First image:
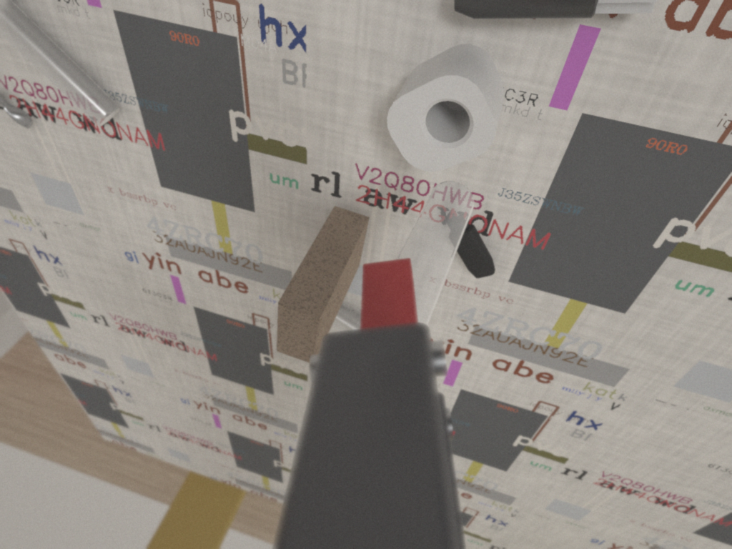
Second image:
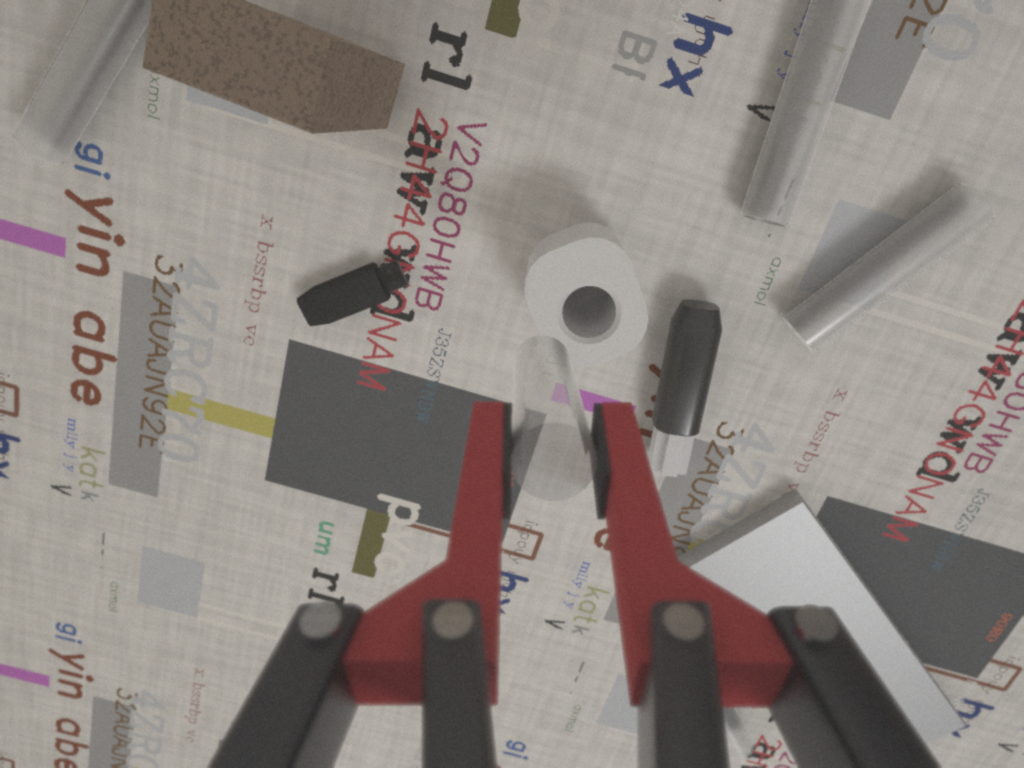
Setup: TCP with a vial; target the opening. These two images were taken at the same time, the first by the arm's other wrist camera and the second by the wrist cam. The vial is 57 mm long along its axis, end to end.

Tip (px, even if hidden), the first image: [452, 199]
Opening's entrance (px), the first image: [446, 124]
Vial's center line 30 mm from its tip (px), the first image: [424, 259]
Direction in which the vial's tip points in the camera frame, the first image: [0.36, -0.63, 0.68]
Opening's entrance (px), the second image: [589, 313]
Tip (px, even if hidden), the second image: [541, 361]
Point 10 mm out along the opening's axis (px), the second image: [591, 324]
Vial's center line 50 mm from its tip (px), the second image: [551, 444]
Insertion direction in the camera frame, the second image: [0.05, -0.37, 0.93]
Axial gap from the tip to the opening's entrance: 24.4 mm
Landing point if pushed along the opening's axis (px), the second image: [543, 331]
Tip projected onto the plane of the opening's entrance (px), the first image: [465, 158]

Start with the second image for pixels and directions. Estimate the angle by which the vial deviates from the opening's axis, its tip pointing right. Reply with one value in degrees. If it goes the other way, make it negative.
-3

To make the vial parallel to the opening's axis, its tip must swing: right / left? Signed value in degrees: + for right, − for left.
3

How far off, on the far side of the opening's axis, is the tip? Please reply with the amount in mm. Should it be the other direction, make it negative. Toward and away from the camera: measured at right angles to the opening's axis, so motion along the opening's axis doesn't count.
4.1

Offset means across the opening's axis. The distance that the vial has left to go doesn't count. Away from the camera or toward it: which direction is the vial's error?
Away from the camera.

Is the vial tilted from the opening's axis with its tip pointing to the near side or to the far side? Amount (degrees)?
Far side, 3°

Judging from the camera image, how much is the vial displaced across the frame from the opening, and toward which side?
12.7 mm toward the left

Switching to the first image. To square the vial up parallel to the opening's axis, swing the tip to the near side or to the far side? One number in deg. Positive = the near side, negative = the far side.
1
